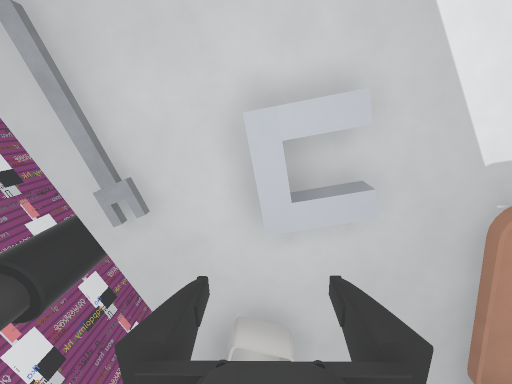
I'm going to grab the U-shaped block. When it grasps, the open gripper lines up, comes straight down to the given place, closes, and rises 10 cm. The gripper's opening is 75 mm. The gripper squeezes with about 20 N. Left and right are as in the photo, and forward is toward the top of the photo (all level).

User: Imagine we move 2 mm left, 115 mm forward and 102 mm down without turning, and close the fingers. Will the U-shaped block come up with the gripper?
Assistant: No.

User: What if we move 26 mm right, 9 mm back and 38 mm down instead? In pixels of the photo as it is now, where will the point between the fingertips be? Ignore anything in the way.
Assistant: (301, 264)

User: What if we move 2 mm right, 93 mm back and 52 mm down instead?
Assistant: (268, 334)
